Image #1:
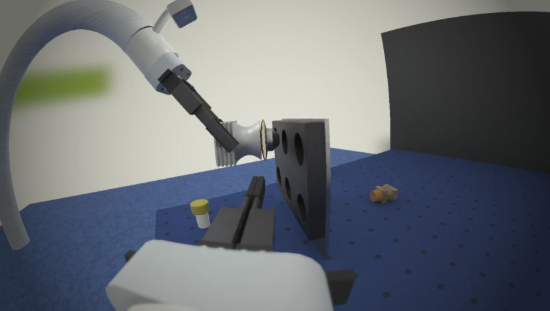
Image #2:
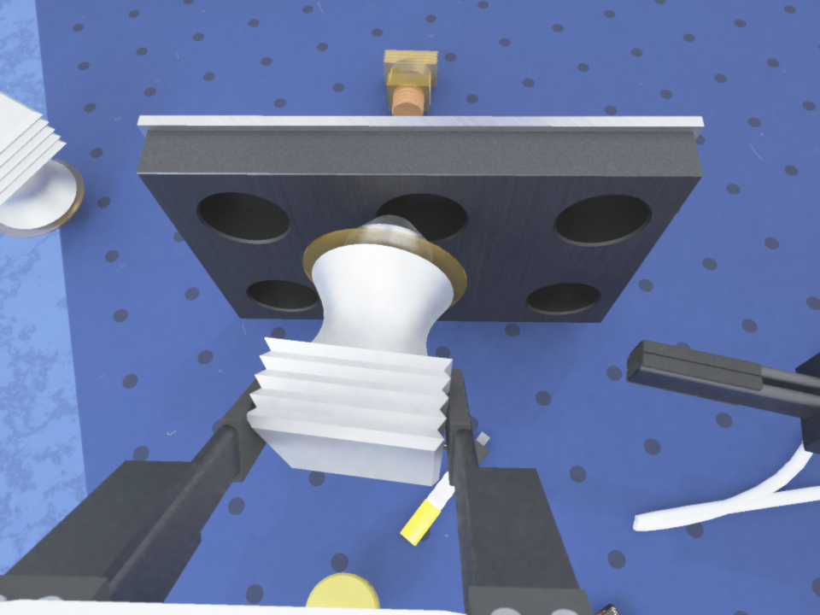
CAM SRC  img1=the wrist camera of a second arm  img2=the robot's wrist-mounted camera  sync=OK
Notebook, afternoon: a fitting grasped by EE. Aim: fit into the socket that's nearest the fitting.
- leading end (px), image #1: [279, 139]
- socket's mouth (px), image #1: [284, 142]
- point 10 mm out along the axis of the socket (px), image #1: [277, 142]
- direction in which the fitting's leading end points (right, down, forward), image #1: [1.00, -0.06, 0.05]
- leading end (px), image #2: [393, 227]
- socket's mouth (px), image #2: [421, 221]
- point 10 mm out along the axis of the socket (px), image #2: [421, 244]
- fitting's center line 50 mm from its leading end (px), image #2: [371, 353]
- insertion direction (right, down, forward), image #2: [0.02, -0.91, 0.42]
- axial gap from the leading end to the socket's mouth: 5.0 mm
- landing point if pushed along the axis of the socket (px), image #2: [393, 215]
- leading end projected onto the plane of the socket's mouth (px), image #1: [282, 138]
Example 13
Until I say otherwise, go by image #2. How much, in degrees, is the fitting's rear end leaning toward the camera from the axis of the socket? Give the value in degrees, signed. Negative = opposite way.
1.5
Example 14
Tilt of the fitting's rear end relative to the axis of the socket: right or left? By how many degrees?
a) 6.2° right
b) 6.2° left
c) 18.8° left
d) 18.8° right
b
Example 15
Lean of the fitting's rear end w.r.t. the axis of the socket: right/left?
left
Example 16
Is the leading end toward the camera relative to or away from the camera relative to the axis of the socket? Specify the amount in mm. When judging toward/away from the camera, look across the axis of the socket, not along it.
toward, 3.2 mm
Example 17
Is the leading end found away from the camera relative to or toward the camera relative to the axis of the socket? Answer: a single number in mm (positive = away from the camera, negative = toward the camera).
-3.2
